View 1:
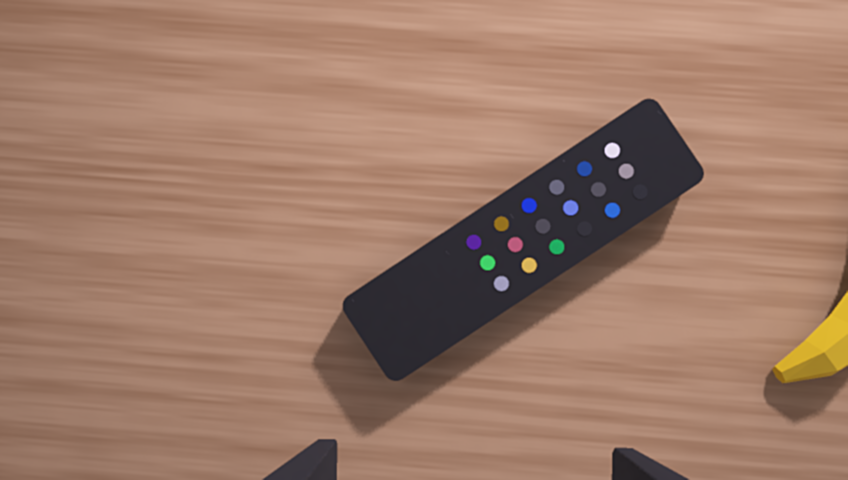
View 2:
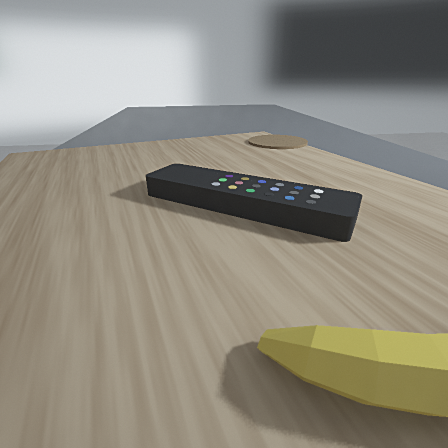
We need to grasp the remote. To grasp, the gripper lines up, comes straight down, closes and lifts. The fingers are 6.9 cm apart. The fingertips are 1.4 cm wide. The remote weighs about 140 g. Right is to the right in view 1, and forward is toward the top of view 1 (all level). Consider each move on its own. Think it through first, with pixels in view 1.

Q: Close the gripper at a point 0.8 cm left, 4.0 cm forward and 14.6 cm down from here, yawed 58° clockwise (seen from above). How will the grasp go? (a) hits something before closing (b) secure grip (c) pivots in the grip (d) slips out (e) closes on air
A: Open fingertips: (404, 220) and (476, 339)
Their height above the table: 1.1 cm
Way in: clear.
The fingers overlap it by 0.9 cm from their tips.
Width at the pads: 4.7 cm
Once gripped, the pads press on it head-on.
Weight: about 140 g
Center of mass: (519, 240), 4.4 cm horizontally from the middle of where it's gripped
The pads can hold that.
Answer: b

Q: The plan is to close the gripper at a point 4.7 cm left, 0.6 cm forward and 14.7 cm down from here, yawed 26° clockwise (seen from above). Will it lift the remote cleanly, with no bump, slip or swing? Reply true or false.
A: Open fingertips: (302, 314) and (423, 379)
Their height above the table: 1.0 cm
Way in: clear.
The fingers overlap it by 1.0 cm from their tips.
They meet a corner or a slope.
That's too steep for friction to hold.
Answer: false

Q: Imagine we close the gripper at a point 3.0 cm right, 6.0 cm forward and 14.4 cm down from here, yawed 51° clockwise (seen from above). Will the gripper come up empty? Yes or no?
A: Open fingertips: (474, 185) and (561, 295)
Their height above the table: 1.3 cm
Way in: clear.
The fingers overlap it by 0.7 cm from their tips.
Width at the pads: 4.9 cm
Once gripped, the pads press on it about 5° from head-on.
Weight: about 140 g
Center of mass: (519, 240), 0.2 cm horizontally from the middle of where it's gripped
The pads can hold that.
Answer: No
